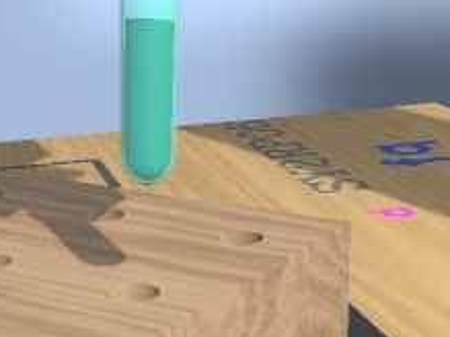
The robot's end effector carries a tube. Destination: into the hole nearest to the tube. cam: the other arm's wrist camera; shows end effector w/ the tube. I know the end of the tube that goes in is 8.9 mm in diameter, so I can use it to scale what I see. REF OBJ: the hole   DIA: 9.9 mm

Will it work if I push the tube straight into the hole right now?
Not yet. Tilt the tube's top 5.4 deg to the left, pivoting on its tip. Move the tube 0.0042 m to the left and 0.0026 m away from the viewer. Then push it straight in.
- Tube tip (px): (147,184)
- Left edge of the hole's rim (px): (104,295)
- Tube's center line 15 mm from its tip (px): (148,88)
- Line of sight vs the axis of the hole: 70.0 deg

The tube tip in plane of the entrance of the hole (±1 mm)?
No
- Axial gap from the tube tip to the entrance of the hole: 0.0195 m
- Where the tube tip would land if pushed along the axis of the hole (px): (156,296)
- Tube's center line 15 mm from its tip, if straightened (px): (139,88)
